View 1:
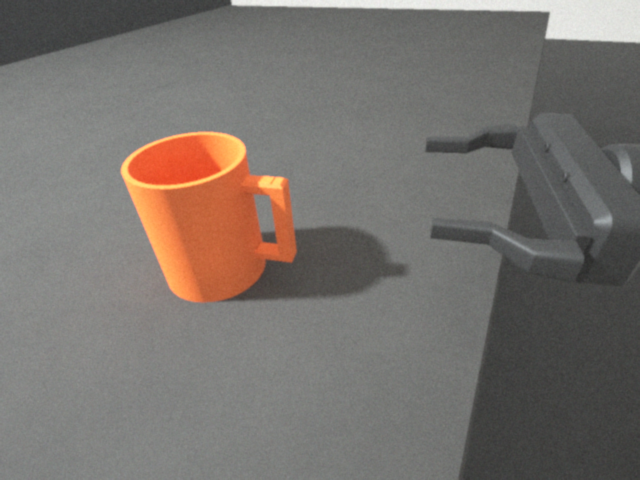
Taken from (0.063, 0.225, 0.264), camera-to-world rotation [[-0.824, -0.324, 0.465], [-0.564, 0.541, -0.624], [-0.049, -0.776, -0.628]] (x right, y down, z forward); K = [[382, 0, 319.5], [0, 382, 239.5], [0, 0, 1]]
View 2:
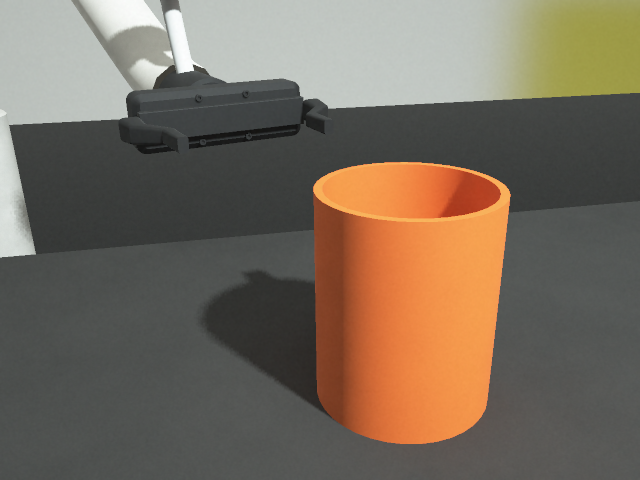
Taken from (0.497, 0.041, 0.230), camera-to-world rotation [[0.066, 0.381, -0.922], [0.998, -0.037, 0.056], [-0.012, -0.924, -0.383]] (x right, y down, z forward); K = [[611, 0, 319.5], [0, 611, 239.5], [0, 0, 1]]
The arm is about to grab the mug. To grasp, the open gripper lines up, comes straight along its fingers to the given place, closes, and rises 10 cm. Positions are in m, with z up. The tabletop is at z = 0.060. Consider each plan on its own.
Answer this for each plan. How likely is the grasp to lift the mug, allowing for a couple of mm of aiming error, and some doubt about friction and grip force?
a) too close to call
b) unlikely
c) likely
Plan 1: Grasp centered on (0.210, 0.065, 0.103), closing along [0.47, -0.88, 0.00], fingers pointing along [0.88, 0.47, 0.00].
c
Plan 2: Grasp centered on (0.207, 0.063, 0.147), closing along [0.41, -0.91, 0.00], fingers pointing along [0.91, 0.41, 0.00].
b
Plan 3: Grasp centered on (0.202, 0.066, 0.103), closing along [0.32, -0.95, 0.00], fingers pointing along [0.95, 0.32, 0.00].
b
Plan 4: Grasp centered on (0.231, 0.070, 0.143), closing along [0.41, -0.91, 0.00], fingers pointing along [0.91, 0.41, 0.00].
c
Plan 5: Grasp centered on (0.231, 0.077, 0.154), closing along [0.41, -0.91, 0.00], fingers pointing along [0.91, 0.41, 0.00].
b
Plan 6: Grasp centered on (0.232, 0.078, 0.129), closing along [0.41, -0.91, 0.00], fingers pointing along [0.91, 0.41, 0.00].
c
